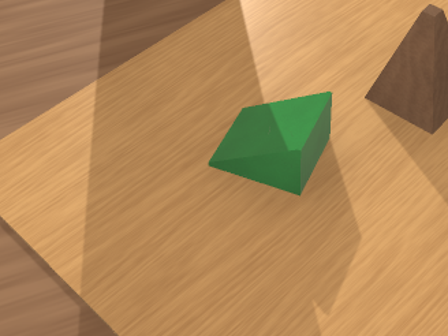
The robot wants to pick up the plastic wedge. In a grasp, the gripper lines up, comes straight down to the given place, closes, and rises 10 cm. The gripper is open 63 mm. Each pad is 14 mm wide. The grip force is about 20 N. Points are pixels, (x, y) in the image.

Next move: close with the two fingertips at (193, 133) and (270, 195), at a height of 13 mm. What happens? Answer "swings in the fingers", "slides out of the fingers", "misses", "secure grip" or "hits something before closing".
slides out of the fingers
